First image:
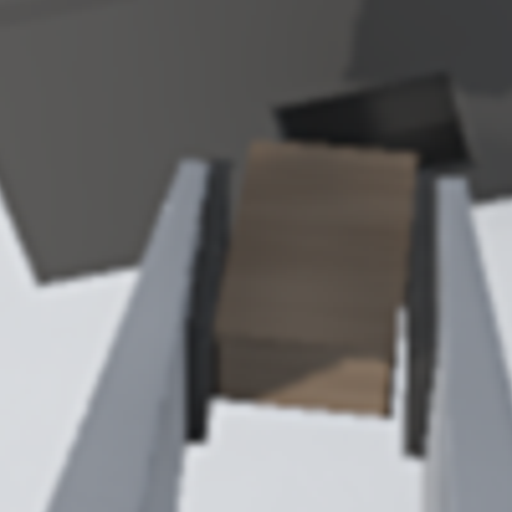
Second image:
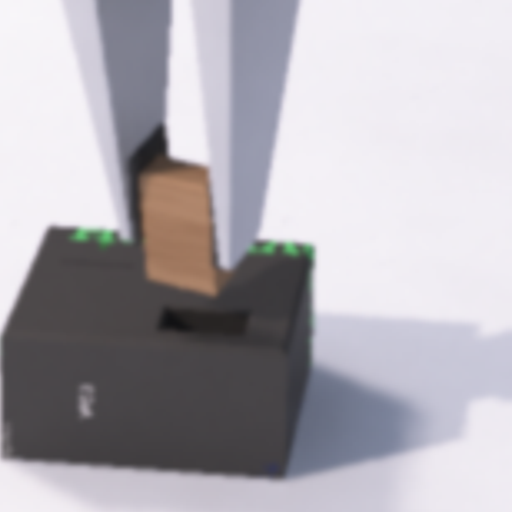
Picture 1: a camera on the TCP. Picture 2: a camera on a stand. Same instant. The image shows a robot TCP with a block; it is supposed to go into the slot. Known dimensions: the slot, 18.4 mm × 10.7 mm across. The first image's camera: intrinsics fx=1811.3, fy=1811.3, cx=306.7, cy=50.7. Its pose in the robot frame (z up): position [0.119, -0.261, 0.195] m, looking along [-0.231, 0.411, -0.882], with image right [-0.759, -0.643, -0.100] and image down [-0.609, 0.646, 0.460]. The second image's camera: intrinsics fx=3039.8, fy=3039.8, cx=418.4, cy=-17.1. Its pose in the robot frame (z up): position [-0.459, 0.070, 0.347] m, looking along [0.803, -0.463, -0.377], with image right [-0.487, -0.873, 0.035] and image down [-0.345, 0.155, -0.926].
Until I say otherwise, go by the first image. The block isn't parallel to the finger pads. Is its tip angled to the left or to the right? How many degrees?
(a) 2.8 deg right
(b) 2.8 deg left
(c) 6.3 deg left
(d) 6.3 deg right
a
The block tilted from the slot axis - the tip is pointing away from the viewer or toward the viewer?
Toward
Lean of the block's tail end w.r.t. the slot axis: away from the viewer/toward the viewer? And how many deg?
Away, 8.9 deg
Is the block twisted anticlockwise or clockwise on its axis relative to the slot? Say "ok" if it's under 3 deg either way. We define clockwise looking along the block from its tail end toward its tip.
Clockwise
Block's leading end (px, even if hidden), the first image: x=332, y=176
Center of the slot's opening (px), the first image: x=374, y=136
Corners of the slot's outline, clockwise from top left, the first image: x=276, y=110, x=448, y=75, x=472, y=163, x=304, y=195
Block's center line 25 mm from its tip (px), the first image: x=306, y=357
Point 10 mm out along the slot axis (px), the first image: x=368, y=187
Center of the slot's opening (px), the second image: x=205, y=320
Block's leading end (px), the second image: x=191, y=278
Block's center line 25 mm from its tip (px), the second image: x=183, y=182
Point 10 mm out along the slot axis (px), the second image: x=205, y=278
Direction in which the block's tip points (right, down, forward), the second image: [0.02, 0.86, 0.51]
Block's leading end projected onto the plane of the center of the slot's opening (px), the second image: x=190, y=315
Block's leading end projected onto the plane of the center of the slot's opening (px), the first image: x=340, y=131
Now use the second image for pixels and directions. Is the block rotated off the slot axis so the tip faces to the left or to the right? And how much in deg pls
Right, 3.8 deg
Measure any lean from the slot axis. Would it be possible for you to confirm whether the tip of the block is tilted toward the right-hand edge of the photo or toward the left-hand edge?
It is tilted toward the right-hand edge.
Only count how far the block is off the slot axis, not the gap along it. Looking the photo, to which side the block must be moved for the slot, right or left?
Right
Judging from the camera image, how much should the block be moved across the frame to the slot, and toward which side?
3.1 mm toward the right
